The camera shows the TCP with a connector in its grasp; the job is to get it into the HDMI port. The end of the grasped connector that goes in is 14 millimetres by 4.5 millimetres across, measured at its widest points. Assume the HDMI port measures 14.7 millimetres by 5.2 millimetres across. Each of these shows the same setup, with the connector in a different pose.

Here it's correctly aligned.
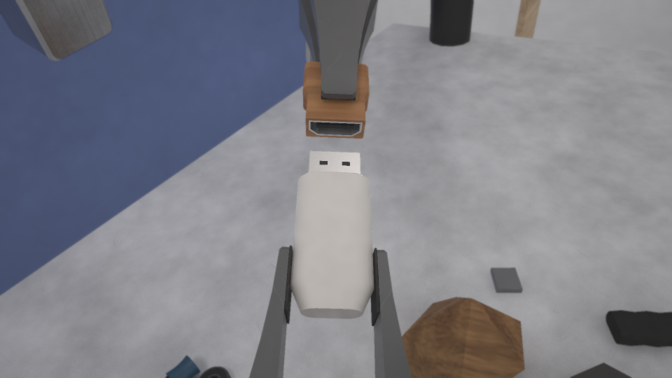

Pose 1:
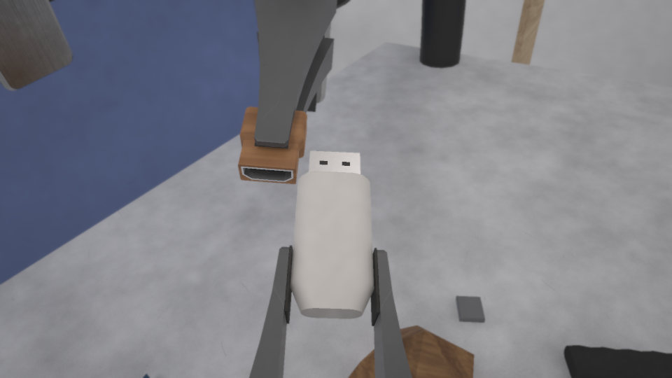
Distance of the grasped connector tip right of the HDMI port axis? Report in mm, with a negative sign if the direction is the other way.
19.0
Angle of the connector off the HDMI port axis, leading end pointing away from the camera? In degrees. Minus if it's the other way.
-1
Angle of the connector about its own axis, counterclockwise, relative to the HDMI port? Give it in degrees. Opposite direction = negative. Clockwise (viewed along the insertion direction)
1
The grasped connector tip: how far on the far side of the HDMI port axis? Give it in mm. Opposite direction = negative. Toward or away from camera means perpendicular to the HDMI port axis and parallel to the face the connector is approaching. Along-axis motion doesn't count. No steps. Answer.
-14.1
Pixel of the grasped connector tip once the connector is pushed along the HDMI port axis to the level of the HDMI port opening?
[334, 153]

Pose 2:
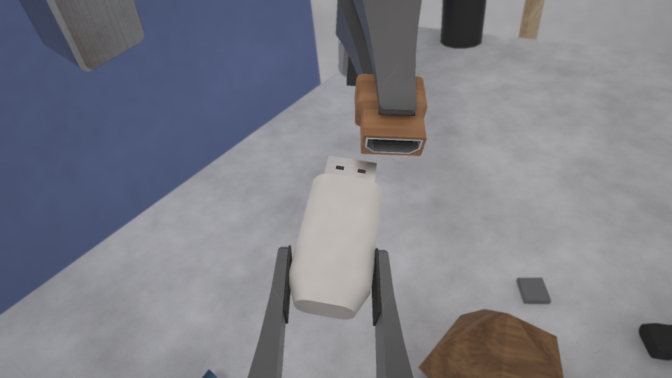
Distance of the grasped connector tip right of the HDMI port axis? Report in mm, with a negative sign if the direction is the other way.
-11.8
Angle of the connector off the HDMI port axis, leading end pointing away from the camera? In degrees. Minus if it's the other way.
7
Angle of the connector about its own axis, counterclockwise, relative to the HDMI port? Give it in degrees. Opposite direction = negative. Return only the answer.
0
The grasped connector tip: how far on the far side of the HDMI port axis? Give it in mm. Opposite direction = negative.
4.5
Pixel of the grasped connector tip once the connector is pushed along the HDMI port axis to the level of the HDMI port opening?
[352, 158]

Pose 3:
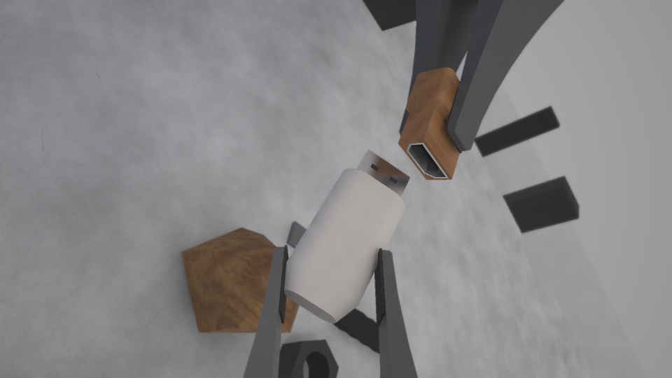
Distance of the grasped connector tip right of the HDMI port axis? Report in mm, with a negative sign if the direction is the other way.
-9.6
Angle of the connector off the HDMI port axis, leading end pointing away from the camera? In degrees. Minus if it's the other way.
8
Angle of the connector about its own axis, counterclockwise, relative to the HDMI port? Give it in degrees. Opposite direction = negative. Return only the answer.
35
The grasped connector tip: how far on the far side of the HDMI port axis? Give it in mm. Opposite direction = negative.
6.9
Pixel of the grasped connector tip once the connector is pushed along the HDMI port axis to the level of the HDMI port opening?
[388, 162]

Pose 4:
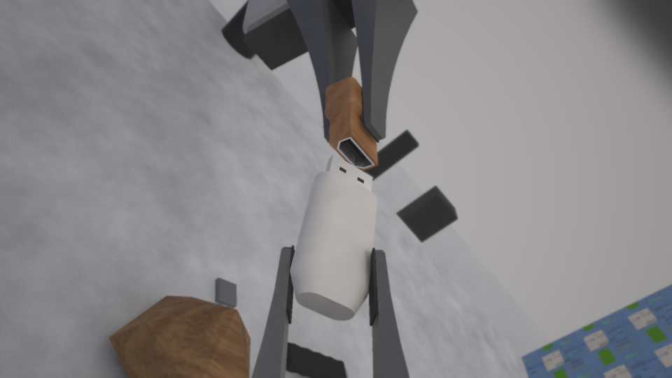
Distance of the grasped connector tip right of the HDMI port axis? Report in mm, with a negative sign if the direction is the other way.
-1.6
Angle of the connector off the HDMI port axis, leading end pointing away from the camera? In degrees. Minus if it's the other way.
11
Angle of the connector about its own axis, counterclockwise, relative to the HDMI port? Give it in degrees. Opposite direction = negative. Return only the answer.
27
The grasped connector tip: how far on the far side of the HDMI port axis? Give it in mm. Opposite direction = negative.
-2.8
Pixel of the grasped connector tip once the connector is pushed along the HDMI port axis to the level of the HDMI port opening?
[349, 148]

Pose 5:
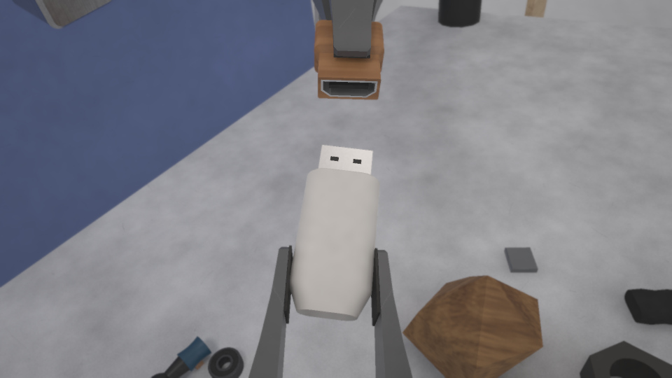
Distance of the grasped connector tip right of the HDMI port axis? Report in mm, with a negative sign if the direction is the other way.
-0.6
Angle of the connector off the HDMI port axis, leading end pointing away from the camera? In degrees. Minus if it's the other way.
-3
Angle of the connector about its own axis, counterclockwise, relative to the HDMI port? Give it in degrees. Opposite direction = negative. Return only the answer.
-1
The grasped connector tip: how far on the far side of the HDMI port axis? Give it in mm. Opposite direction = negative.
8.1
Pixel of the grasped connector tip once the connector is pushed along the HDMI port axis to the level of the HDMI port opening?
[346, 108]

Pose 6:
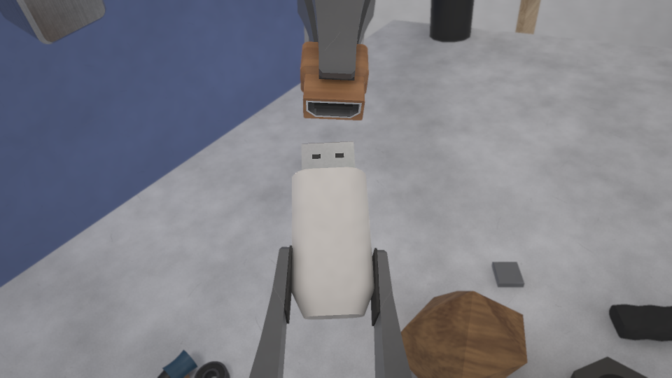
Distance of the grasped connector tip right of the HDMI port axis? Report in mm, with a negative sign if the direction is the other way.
-1.3
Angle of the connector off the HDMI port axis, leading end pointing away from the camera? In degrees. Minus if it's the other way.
-10
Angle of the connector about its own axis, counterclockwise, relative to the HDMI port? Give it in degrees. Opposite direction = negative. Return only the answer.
4
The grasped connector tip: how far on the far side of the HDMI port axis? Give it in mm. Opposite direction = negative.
0.8
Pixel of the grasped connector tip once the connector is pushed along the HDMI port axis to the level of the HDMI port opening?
[328, 111]
